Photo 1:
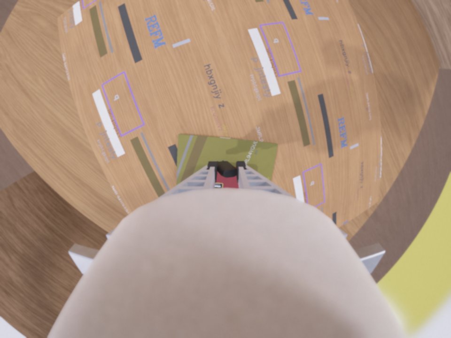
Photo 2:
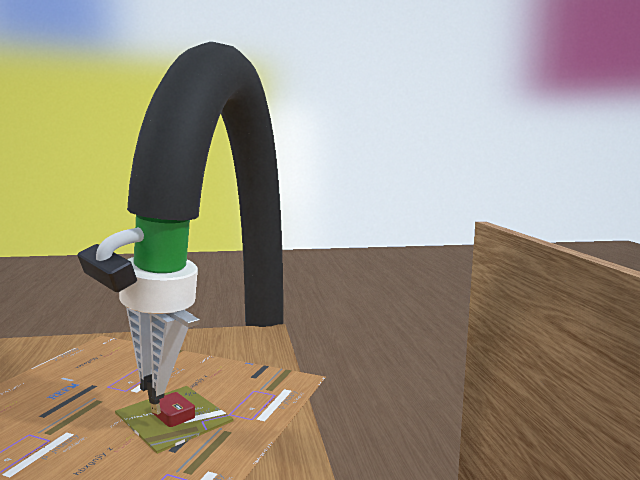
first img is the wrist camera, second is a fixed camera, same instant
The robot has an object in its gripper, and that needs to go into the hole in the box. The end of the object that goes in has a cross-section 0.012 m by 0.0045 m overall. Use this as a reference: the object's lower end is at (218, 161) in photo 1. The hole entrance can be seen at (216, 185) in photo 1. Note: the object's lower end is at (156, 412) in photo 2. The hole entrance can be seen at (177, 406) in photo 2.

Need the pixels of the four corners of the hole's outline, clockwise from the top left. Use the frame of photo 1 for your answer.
(210, 183), (222, 183), (221, 188), (209, 187)

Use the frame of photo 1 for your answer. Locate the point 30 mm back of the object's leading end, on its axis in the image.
(227, 171)

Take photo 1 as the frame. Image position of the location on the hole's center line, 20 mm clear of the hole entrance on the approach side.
(217, 194)

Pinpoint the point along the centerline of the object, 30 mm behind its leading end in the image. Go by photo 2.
(152, 387)

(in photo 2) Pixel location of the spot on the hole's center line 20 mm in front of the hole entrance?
(177, 390)

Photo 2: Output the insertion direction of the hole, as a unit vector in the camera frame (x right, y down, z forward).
[-0.01, 0.98, 0.18]

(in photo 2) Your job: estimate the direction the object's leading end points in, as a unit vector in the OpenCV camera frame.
[0.12, 0.99, 0.11]

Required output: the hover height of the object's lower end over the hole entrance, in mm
3 mm

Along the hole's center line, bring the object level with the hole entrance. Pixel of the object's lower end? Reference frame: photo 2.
(156, 414)

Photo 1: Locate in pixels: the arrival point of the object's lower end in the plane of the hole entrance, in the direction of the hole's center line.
(218, 161)

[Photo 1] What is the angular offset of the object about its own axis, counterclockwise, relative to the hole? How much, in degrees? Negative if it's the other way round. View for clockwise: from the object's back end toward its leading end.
7.1

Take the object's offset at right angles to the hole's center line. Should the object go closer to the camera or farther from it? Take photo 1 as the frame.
Farther

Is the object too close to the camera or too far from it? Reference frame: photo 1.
Too close

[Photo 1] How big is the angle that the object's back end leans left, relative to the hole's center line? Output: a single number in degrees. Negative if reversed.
-8.6

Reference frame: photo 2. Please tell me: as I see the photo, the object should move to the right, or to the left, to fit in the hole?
To the right

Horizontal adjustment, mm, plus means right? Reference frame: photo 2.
24 mm
